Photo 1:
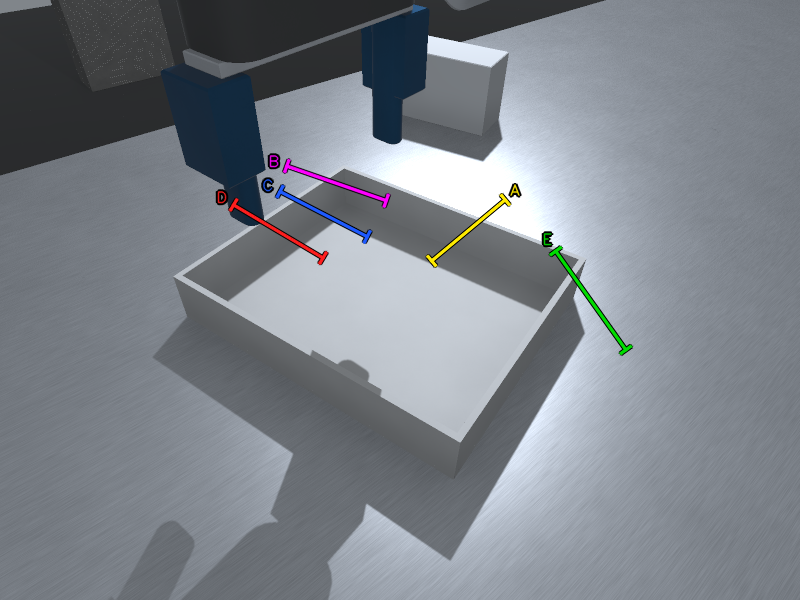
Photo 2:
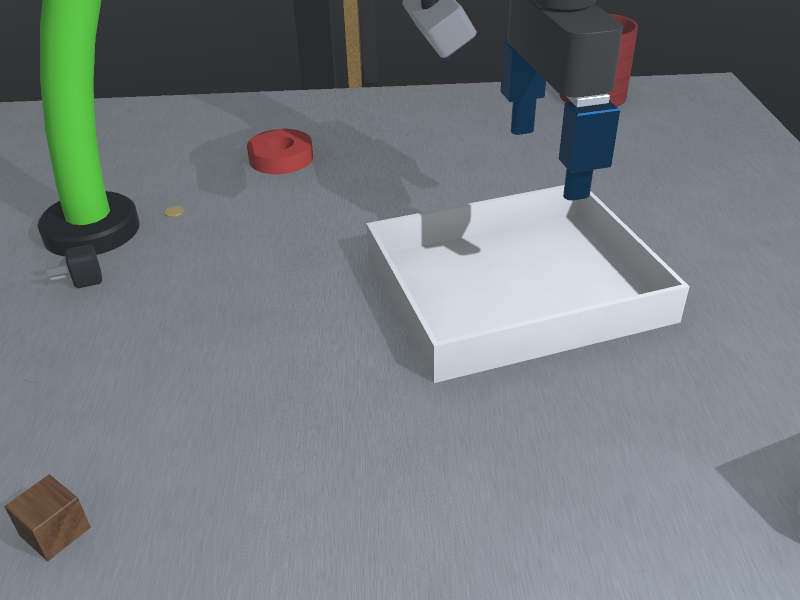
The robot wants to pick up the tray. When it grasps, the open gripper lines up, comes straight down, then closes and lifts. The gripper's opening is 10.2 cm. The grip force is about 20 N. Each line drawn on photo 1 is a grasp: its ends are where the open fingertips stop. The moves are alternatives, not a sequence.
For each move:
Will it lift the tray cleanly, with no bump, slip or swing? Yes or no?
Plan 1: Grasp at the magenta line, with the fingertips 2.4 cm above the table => No
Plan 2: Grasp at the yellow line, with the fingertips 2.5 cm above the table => No
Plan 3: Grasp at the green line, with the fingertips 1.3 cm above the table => No
